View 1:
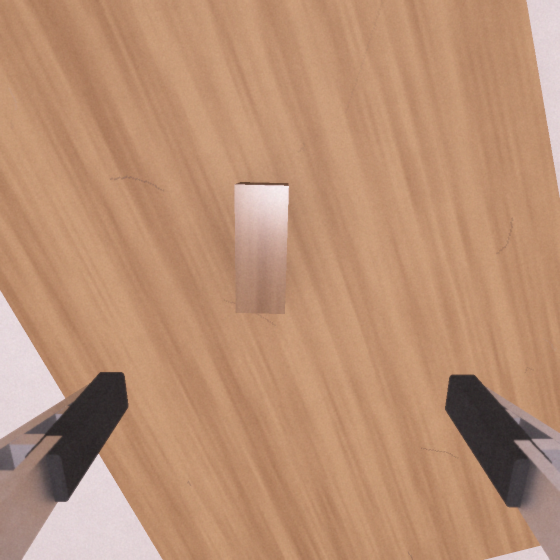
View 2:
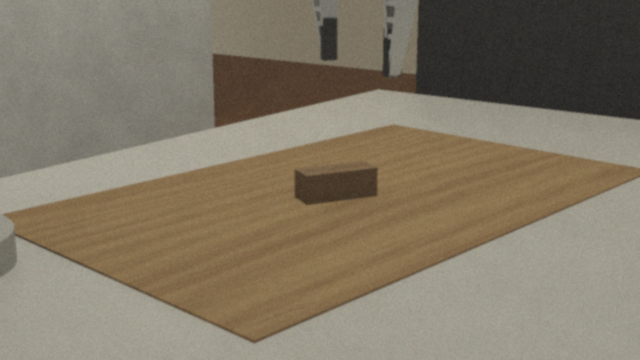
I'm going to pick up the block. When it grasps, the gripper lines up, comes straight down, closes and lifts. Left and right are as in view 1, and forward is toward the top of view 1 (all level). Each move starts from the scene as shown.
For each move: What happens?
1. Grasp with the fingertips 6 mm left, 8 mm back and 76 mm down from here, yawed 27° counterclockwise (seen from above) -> It slips out as the fingers close.
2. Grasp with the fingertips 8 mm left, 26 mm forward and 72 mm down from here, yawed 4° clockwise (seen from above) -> It's held firmly, and lifts cleanly.
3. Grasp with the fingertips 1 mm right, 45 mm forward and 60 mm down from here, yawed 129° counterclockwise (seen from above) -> The fingers miss it, and close on air.
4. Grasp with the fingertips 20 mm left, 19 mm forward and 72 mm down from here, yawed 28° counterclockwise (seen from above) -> It's held firmly, and lifts cleanly.
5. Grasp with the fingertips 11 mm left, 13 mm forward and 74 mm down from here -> It's held firmly, and lifts cleanly.
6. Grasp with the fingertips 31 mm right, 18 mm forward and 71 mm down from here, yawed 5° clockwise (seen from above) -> A finger hits the block on the way in.
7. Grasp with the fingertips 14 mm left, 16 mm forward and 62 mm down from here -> The fingers miss it, and close on air.
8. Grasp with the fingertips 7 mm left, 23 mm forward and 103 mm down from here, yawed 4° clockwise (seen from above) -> A finger hits the table on the way in.
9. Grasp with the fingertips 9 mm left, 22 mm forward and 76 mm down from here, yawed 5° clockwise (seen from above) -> It's held firmly, and lifts cleanly.
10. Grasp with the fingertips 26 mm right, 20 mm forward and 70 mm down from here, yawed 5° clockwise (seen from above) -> A finger hits the block on the way in.
